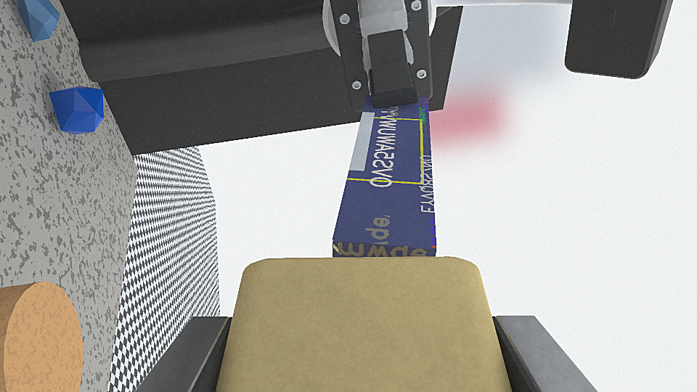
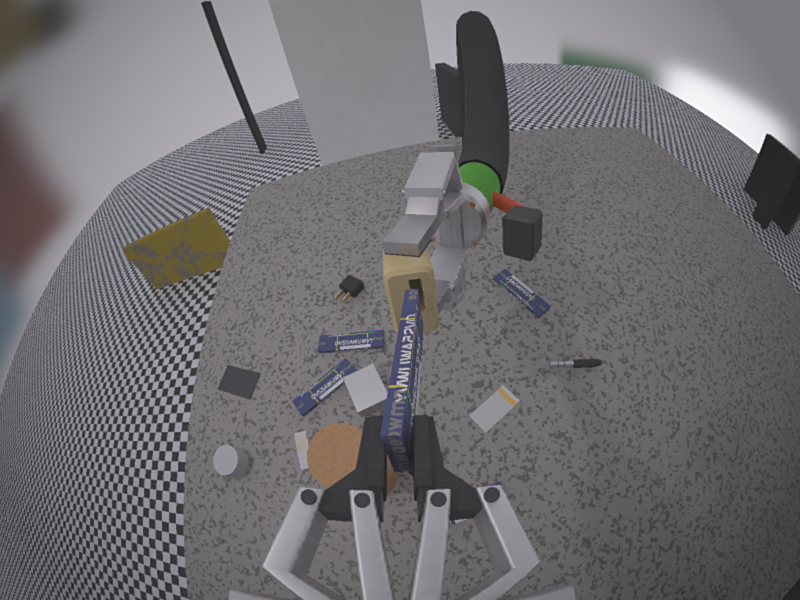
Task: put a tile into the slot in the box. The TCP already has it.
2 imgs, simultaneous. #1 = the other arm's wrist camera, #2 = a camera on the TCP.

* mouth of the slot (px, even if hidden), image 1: (385, 281)
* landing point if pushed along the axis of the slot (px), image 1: (385, 288)
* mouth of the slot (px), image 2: (417, 297)
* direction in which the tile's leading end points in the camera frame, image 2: [0.10, -0.53, 0.84]
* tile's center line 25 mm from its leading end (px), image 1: (388, 192)
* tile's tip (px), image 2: (414, 308)
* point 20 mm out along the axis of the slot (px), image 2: (421, 321)
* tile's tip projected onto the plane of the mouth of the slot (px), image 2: (413, 298)
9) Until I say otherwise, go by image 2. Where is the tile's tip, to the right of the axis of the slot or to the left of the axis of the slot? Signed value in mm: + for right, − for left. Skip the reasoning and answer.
-2.4
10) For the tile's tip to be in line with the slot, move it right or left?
right
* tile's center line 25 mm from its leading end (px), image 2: (411, 338)
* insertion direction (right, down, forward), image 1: [-0.02, 0.67, -0.74]
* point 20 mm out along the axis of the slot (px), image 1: (381, 213)
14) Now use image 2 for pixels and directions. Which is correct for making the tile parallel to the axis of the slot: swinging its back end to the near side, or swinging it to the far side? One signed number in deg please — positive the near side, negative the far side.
-7
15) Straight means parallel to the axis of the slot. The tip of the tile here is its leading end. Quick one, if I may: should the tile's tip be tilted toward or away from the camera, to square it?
Toward
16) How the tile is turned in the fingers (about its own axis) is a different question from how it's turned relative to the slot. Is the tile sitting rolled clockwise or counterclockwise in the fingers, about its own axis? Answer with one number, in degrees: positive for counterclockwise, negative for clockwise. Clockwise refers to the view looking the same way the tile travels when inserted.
9
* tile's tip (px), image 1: (383, 255)
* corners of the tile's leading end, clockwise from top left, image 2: (405, 289), (417, 288), (423, 326), (411, 327)
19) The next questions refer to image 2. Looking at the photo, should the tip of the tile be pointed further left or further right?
It should be pointed further left.
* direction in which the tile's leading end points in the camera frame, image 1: [-0.14, 0.57, -0.81]
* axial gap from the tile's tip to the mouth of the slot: 8.9 mm
